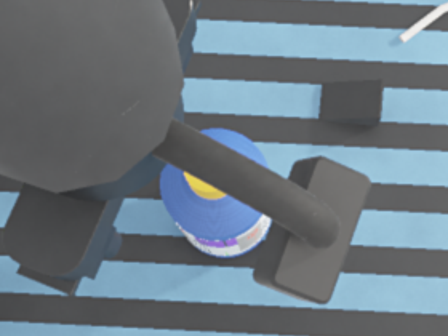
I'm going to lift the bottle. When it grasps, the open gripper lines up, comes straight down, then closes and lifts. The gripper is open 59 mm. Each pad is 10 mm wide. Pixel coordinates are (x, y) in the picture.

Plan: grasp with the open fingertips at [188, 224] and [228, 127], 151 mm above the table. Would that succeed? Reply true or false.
true
